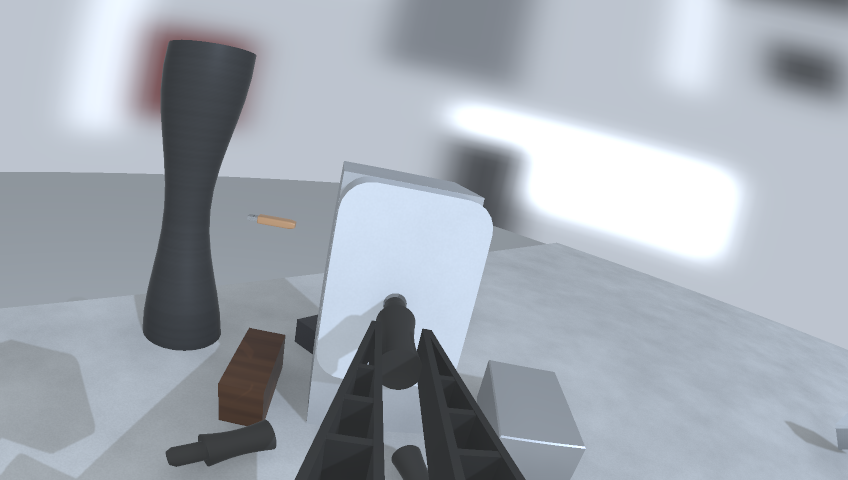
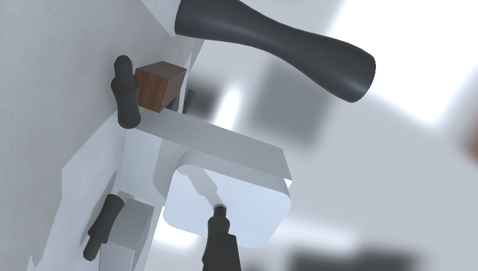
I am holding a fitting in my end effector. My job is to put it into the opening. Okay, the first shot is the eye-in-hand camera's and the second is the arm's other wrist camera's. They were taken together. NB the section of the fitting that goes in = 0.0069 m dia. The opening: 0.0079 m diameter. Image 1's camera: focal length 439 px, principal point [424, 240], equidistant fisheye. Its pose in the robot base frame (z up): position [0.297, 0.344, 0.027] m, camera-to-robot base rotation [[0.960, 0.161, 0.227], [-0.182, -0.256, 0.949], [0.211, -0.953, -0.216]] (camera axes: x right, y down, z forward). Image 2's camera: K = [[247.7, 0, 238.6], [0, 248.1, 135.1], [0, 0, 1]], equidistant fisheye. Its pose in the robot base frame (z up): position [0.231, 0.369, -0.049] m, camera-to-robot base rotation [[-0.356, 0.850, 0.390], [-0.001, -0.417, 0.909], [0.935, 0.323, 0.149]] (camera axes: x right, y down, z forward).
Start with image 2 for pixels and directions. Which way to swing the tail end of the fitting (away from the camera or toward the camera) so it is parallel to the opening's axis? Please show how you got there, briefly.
If it were straight, the fitting would be seen about 42° from end-on
It's seen about 36° from end-on
Its tail end leans 42 - 36 = 6° toward the camera, so its tip points away from the camera
Answer: away
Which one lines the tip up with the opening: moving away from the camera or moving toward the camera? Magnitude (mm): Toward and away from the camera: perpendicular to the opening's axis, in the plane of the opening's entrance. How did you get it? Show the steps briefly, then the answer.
Image 2: tip at [220, 209], opening at [219, 208]
Image 1: tip at [394, 304], opening at [394, 304]
Let g be the gap along the axis, d the offset away from image 2's camera, and s the offset to the right in image 2
s ≈ 0.2 mm
In image 2 it looks 0.1 mm out along the axis: 0.67 g + 0.75 d = 0.1
In image 1 it looks -0.1 mm across the axis (right is positive): 0.98 d + 0.21 s = -0.1
Solving: g = 0.3 mm, d = -0.1 mm
Answer: away, 0.1 mm
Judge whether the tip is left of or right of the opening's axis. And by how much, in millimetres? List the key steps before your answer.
Tip at [220, 209], opening at [219, 208]
Gap along the axis ≈ 0.3 mm
Pushed straight in, it lands at [220, 208]
Its miss has a component of 0.4 px right
Scale that way ≈ 1.75 px/mm
Offset = 0.4 / 1.75 = 0.2 mm
Answer: right, 0.2 mm
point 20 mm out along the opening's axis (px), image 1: [403, 331]
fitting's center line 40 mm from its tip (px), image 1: [398, 370]
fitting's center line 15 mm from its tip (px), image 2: [218, 225]
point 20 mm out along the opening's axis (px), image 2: [217, 234]
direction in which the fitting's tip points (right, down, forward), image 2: [-0.01, -0.33, 0.94]
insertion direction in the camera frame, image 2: [0.00, -0.42, 0.91]
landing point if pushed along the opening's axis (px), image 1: [394, 303]
